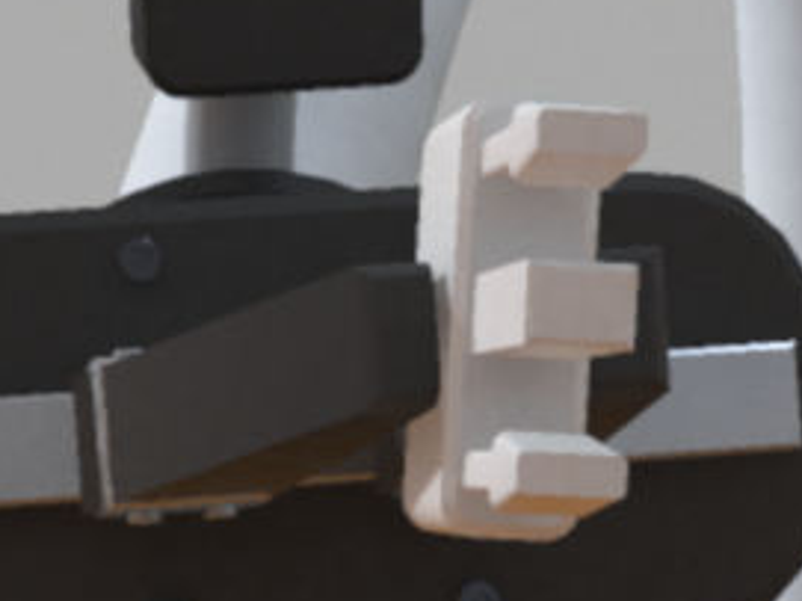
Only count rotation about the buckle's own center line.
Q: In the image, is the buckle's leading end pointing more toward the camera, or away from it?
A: toward

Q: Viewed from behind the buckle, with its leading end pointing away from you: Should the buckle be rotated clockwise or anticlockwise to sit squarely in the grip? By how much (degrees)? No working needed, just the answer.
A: clockwise, 7.2 deg

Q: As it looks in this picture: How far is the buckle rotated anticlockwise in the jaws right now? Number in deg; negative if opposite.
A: -7.2
